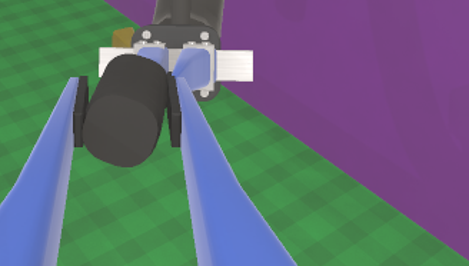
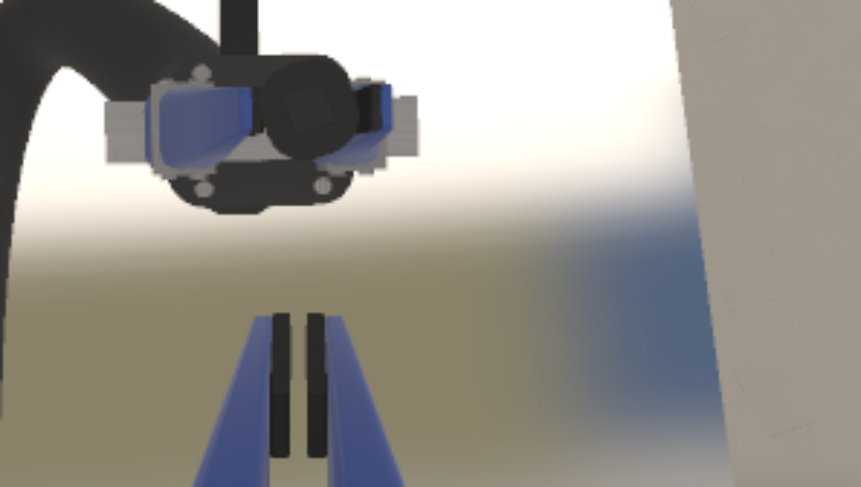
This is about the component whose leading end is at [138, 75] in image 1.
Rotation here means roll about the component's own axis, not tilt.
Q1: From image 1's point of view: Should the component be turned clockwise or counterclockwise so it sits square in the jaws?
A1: counterclockwise
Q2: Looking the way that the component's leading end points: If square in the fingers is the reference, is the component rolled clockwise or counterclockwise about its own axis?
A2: clockwise
